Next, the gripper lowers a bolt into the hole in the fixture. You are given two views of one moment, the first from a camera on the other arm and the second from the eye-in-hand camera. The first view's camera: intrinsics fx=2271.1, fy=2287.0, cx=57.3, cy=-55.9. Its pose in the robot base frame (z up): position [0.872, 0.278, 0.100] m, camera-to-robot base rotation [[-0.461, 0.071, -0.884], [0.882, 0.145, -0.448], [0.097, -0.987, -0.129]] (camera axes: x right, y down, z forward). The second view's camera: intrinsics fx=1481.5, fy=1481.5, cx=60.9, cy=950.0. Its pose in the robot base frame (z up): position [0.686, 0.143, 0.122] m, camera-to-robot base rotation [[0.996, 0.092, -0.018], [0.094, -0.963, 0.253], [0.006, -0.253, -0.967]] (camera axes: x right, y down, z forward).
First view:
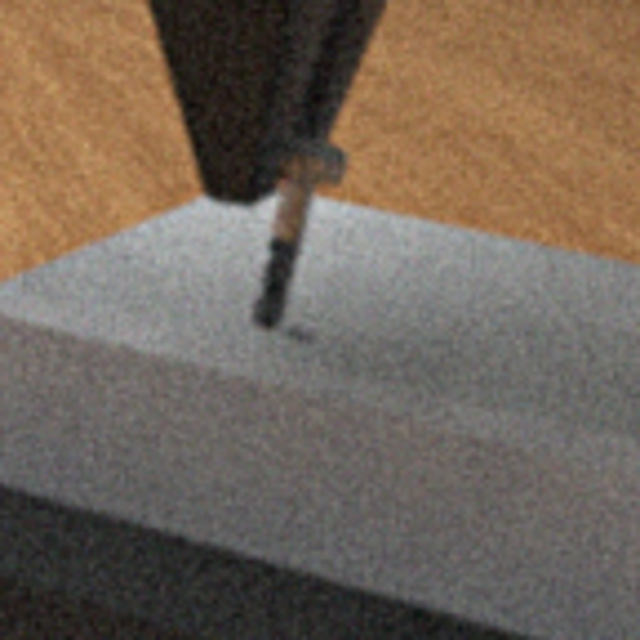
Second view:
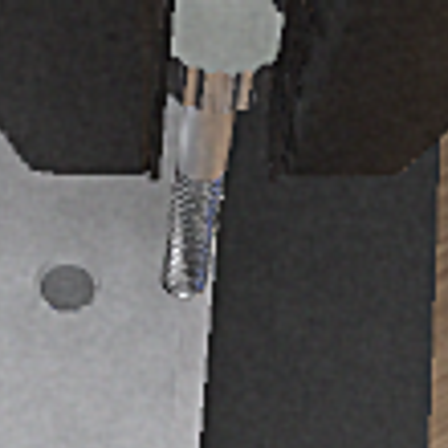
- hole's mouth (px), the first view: (304, 335)
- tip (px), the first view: (264, 324)
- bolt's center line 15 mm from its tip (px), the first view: (304, 166)
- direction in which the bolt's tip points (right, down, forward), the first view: [-0.21, 0.95, 0.21]
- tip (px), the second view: (183, 282)
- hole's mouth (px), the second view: (67, 283)
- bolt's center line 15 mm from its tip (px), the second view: (216, 59)
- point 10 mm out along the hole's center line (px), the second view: (69, 165)
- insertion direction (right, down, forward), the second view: [-0.01, 0.25, 0.97]
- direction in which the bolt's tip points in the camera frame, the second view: [-0.04, 0.39, 0.92]
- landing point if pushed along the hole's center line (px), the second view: (180, 308)
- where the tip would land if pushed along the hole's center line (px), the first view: (261, 351)
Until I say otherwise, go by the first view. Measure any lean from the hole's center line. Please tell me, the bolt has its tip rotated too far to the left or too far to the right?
Too far to the left.
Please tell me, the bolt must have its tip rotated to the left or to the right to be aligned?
To the right.
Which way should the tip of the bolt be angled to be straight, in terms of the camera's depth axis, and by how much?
Toward the camera, 4°
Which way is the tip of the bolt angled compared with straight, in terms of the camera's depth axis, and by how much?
Away from the camera, 4°
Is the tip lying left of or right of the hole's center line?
left
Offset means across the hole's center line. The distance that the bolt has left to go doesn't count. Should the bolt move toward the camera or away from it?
away
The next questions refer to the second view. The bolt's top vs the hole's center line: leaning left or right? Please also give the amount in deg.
right, 1 degree
